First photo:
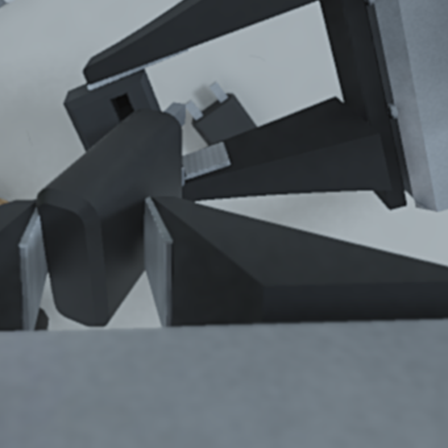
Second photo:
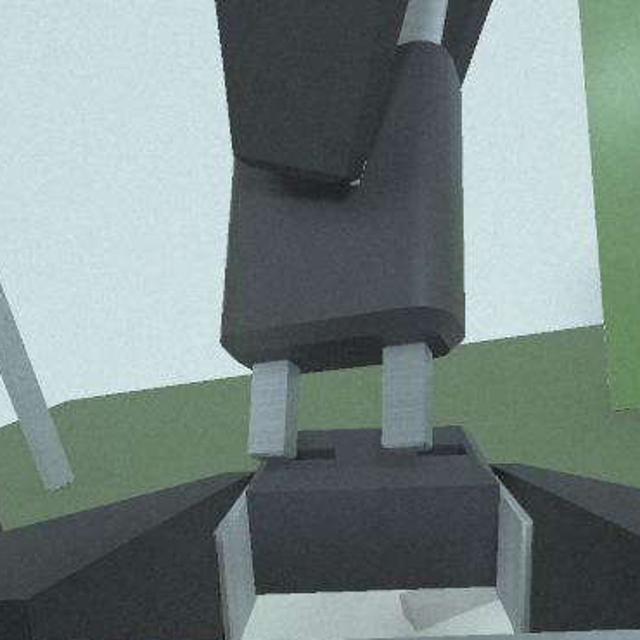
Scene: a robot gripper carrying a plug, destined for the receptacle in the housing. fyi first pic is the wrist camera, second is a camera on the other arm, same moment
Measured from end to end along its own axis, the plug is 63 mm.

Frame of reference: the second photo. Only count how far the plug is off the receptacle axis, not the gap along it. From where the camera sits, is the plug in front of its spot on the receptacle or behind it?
in front
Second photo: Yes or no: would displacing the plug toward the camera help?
No
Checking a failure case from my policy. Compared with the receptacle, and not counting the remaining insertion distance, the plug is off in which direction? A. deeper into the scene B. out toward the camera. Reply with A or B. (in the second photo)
B
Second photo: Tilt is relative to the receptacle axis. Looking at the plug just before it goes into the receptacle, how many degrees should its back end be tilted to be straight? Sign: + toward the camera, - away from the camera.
+30°
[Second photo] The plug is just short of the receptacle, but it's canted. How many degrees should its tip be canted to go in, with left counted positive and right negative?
-3°
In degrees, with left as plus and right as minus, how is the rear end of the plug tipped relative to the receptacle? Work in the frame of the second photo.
-3°
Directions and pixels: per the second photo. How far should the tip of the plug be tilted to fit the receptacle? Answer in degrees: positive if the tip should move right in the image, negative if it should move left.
+3°
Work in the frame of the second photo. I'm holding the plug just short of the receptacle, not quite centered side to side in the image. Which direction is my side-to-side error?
Leftward.
